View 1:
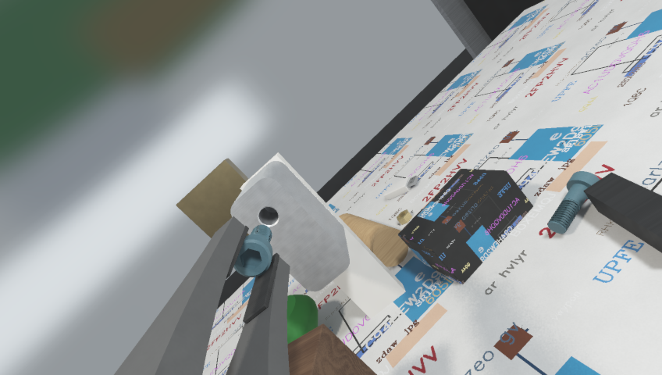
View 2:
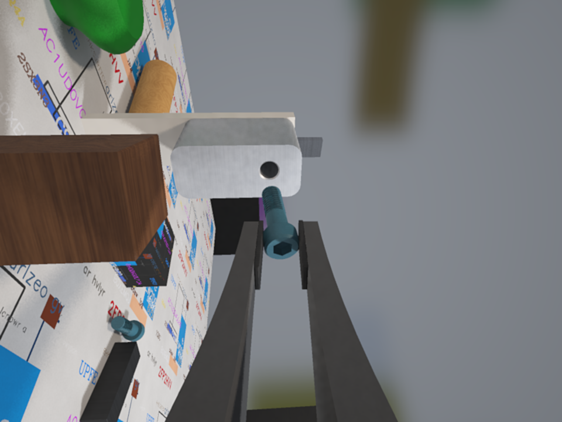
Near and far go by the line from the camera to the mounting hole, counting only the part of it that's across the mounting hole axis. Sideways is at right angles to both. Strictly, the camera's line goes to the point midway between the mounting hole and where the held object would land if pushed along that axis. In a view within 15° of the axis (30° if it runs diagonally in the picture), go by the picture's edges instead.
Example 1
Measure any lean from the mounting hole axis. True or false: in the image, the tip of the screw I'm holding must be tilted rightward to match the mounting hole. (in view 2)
True
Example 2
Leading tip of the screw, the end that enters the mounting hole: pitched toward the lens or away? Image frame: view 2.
Toward the lens
